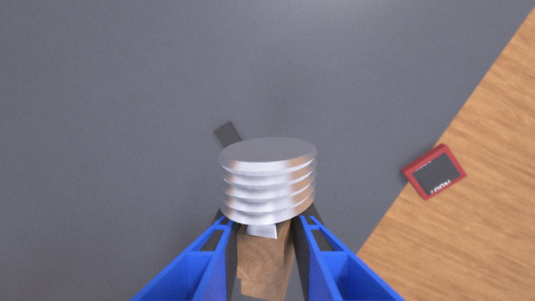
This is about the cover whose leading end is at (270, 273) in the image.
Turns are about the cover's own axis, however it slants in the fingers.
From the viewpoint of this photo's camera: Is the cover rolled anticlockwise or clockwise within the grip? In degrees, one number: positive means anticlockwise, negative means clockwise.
-15

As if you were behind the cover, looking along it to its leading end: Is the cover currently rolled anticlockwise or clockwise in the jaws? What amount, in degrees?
15° clockwise

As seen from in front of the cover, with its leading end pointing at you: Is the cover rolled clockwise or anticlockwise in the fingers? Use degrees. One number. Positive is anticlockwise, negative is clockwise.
15

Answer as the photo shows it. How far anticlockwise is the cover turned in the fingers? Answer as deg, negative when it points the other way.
-15
